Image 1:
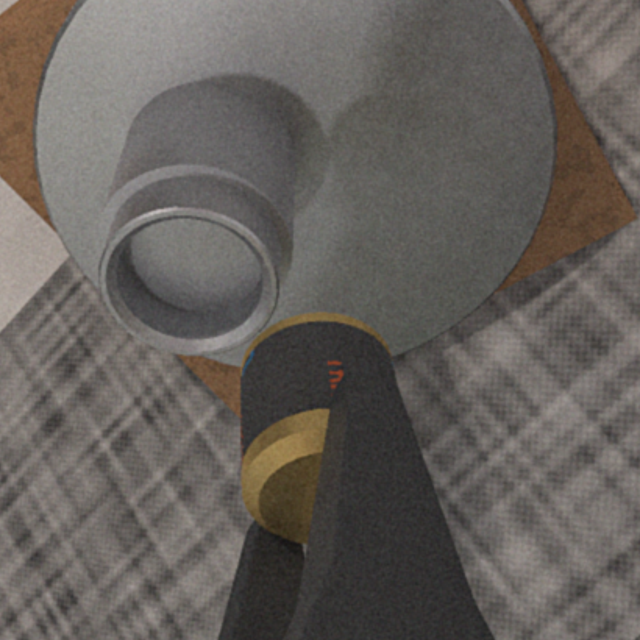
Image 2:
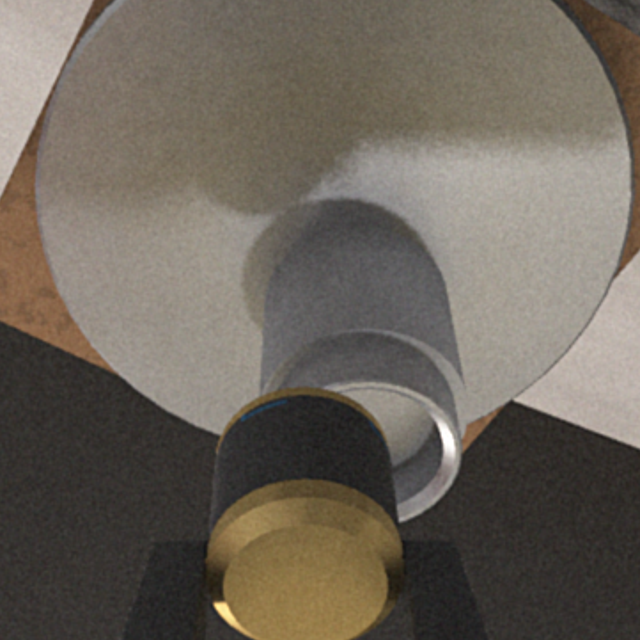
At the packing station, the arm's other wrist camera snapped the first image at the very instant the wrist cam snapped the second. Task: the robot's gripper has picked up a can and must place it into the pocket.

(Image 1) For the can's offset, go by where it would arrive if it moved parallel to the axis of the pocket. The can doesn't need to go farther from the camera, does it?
Yes, it does.
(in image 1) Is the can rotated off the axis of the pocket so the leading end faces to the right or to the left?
left
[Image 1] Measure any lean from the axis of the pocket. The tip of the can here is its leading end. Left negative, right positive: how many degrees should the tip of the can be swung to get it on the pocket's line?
4°
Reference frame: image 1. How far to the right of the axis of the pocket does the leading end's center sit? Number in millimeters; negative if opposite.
20
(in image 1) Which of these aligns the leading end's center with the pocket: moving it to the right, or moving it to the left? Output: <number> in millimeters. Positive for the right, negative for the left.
-20
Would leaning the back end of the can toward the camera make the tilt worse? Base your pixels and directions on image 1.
No
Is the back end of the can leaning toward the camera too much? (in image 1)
No
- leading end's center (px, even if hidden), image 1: (316, 362)
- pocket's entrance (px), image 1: (188, 286)
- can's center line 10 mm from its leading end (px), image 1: (320, 411)
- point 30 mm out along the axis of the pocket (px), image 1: (167, 412)
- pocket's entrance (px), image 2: (365, 458)
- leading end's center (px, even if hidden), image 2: (302, 451)
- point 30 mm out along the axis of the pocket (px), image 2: (375, 606)
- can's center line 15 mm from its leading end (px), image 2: (304, 525)
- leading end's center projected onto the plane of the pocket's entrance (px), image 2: (303, 359)
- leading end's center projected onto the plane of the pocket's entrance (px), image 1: (316, 281)
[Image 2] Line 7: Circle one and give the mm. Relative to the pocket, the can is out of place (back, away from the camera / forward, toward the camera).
Forward, toward the camera, 19 mm
